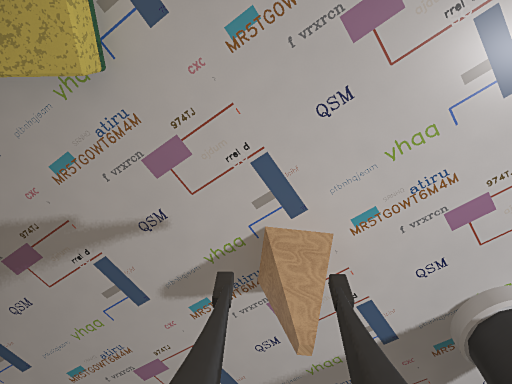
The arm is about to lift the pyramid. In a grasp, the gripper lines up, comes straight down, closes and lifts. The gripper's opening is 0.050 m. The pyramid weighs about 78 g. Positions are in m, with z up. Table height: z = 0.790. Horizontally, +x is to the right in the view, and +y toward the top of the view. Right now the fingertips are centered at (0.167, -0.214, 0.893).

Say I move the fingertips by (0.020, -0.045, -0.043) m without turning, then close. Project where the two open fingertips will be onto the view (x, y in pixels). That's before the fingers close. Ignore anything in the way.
(269, 288) and (341, 289)

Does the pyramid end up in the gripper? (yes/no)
no

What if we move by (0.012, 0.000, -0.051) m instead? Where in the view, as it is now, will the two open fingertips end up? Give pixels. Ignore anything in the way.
(258, 227) and (333, 228)

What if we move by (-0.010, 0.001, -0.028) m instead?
(220, 245) and (303, 246)

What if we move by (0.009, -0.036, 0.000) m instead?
(252, 327) and (339, 329)

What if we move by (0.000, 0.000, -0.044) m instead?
(239, 232) and (317, 234)
